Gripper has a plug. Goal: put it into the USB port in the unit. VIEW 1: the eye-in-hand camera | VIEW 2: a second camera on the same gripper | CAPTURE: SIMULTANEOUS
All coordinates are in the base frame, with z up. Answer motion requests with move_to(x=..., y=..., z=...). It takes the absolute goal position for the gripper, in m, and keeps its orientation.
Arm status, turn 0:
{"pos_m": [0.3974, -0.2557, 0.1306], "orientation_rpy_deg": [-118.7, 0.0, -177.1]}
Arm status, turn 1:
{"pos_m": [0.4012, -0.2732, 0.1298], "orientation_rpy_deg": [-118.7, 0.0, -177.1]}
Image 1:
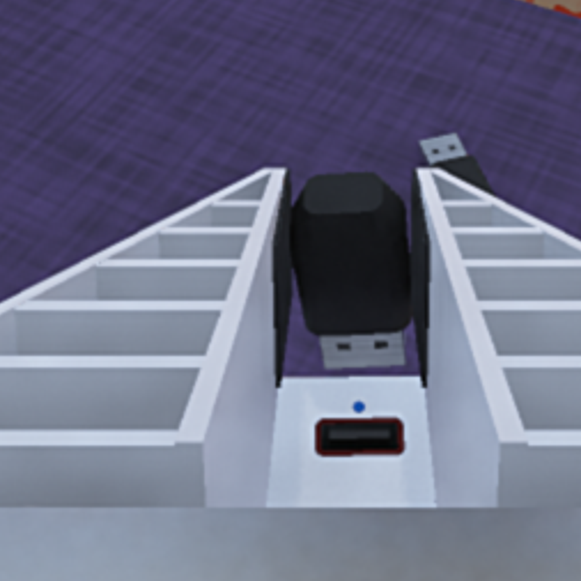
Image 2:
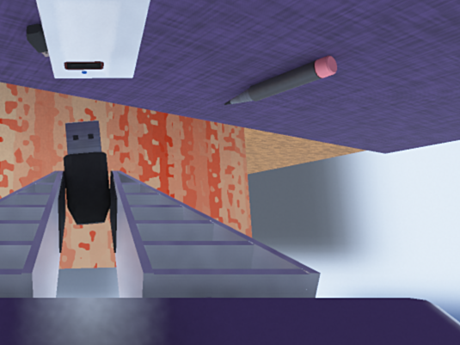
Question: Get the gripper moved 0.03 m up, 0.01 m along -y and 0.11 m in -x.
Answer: move_to(x=0.2912, y=-0.2832, z=0.1598)

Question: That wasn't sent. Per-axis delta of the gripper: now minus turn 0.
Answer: [0.0038, -0.0175, -0.0008]

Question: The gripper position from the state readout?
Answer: [0.4012, -0.2732, 0.1298]

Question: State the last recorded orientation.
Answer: [-118.7, 0.0, -177.1]

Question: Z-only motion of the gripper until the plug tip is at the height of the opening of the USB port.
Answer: move_to(x=0.4012, y=-0.2732, z=0.1084)
